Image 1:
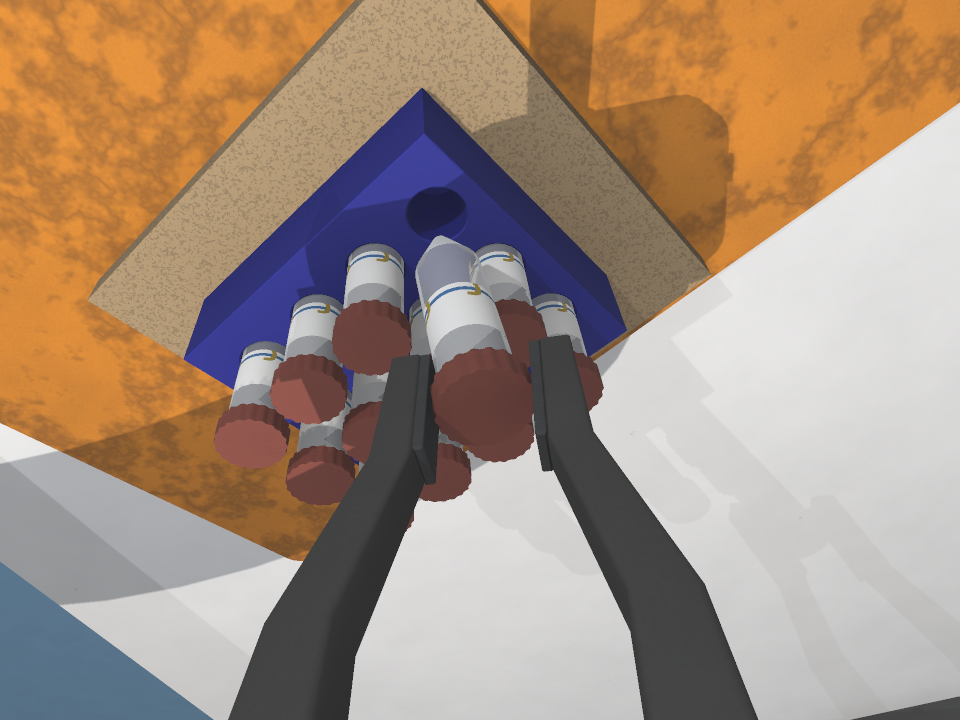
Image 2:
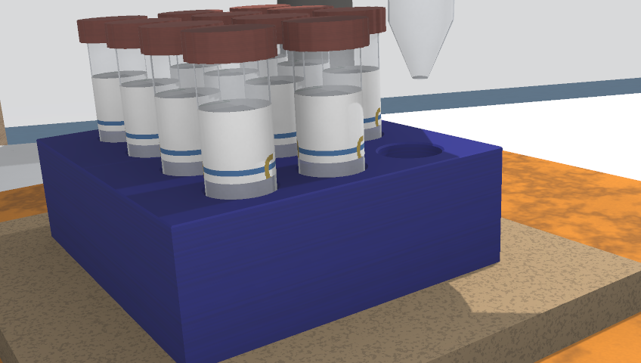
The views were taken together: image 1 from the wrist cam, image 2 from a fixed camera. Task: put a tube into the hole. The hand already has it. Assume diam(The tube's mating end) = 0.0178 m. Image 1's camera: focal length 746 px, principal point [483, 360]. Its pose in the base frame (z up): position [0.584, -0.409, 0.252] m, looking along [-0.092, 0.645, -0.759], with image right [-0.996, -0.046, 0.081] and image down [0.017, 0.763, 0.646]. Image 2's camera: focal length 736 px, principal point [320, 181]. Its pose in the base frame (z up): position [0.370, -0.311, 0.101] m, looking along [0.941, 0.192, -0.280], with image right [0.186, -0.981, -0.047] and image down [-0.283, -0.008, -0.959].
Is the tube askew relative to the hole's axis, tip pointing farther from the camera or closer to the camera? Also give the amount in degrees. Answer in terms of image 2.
farther, 6 degrees
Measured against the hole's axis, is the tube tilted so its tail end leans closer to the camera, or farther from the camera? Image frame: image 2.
closer
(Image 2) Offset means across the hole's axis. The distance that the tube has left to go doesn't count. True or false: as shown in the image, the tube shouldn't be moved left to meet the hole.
False
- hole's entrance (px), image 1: [437, 215]
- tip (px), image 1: [440, 242]
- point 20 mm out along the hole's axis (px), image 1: [439, 250]
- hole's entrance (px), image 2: [409, 149]
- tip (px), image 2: [420, 77]
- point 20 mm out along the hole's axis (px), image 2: [408, 80]
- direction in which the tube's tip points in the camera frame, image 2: [0.04, 0.92, 0.38]
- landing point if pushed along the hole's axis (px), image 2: [420, 149]
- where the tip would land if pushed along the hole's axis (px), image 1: [437, 206]
